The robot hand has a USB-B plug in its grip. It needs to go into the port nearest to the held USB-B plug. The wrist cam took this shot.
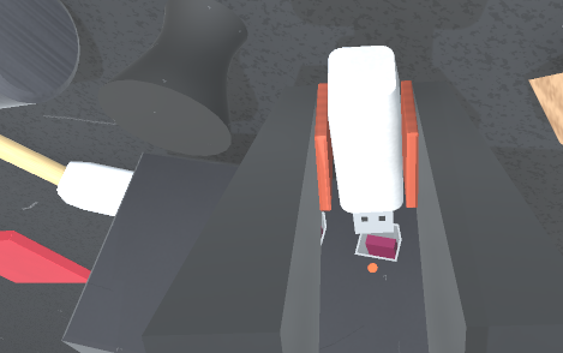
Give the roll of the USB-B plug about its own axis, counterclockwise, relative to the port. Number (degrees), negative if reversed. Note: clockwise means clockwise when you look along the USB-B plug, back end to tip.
+16

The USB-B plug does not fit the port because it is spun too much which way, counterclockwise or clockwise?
counterclockwise

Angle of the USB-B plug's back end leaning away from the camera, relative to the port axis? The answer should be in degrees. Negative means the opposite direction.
+5

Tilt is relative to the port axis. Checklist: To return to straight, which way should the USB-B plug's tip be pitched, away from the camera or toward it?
The tip should be pitched 5° away from the camera.

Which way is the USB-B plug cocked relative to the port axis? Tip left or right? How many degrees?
left, 7°

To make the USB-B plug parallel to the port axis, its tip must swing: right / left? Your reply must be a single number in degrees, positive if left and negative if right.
-7

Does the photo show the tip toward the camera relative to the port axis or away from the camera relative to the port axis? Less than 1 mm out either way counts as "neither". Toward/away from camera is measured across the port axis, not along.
away

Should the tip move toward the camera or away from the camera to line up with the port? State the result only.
toward

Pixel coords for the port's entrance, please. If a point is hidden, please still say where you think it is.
(380, 239)

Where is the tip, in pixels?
(374, 218)

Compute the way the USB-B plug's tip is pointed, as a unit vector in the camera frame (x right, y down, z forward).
[0.07, 0.62, 0.78]

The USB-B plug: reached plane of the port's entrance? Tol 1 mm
no

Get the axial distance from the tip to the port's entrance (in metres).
0.0055 m

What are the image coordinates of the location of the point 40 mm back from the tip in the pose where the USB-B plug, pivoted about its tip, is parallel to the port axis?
(340, 117)

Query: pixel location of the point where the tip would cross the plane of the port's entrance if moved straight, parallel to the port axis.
(377, 229)
